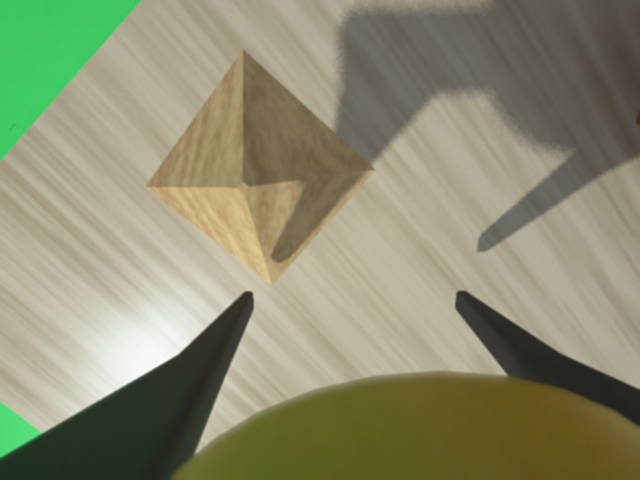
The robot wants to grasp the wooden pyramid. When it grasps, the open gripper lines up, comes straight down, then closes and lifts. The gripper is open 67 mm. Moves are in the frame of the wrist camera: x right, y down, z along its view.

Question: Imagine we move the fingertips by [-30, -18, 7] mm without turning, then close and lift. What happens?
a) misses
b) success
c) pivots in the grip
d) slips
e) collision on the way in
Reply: d
